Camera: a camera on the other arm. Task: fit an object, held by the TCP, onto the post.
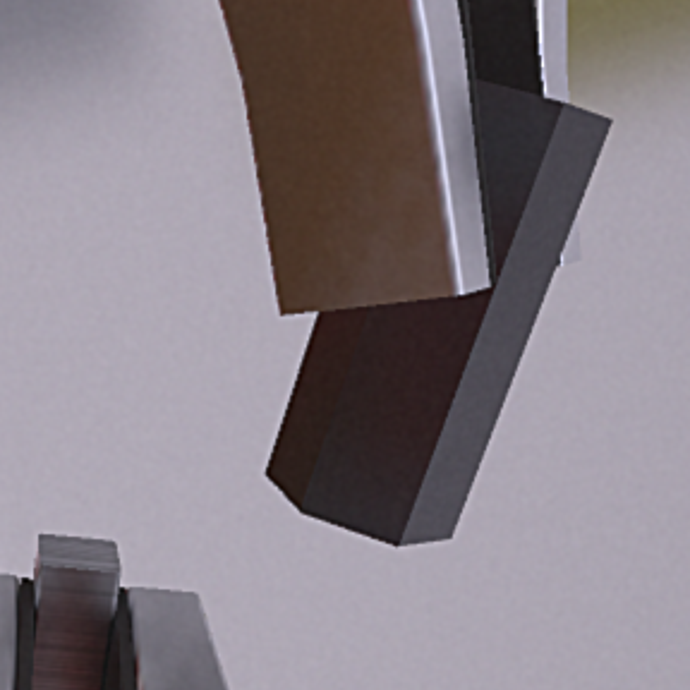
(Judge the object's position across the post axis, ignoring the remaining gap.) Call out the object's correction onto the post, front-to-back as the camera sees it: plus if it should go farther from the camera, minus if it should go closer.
-7.0 mm
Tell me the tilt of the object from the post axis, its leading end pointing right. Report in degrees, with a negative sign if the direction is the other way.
-8
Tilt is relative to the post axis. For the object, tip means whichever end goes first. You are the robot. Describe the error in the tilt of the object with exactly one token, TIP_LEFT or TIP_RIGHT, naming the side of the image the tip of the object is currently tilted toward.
TIP_LEFT
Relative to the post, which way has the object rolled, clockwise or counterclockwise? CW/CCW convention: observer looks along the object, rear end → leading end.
Clockwise
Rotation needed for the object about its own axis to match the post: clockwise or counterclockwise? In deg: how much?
20° counterclockwise
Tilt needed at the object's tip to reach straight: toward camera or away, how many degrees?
Away, 2°
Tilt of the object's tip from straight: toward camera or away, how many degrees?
Toward, 2°
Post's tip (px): (78, 552)
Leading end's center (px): (355, 508)
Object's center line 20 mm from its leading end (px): (413, 346)
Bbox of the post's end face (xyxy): [38, 533, 122, 572]
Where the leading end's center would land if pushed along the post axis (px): (341, 576)
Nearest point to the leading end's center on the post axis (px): (88, 482)
